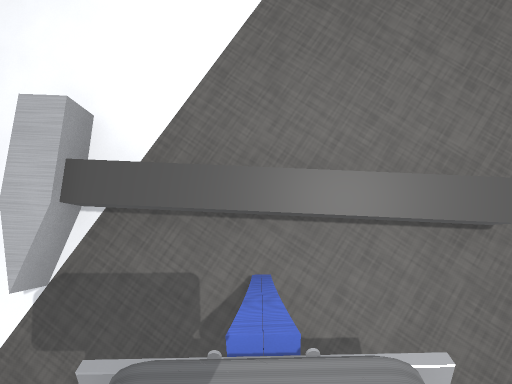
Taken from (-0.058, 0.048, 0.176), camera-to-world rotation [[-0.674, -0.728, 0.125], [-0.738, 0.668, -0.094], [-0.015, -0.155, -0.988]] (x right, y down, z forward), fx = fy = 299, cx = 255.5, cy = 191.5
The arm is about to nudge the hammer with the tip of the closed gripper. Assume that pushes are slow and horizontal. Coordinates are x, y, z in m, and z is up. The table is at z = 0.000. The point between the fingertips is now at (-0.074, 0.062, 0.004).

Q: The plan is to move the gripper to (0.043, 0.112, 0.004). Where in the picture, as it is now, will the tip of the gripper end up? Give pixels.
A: (64, 184)

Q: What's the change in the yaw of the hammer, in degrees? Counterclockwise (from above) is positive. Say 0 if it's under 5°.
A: 0

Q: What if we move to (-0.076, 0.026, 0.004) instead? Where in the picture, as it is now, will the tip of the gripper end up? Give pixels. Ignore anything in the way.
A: (311, 235)
